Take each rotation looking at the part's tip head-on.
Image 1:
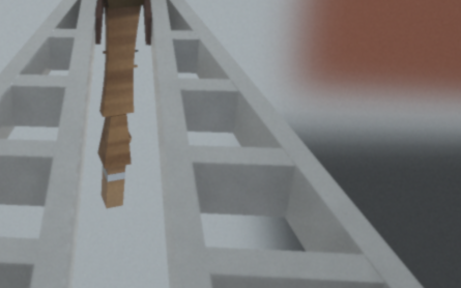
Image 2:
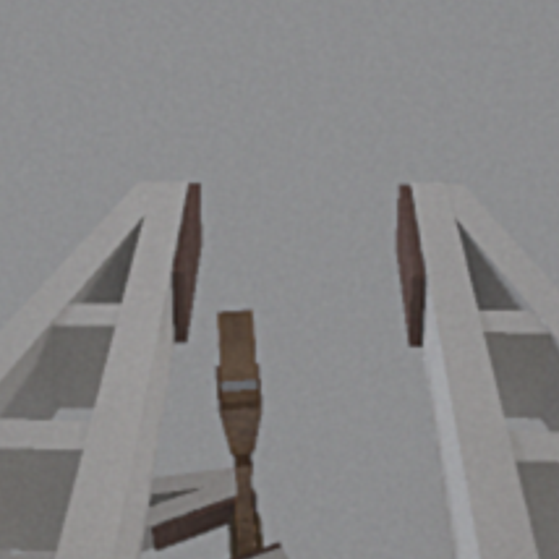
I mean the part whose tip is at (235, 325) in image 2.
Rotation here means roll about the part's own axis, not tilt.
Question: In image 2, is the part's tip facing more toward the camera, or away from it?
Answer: Toward
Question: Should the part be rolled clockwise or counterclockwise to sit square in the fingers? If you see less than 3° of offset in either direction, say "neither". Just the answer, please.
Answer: Counterclockwise
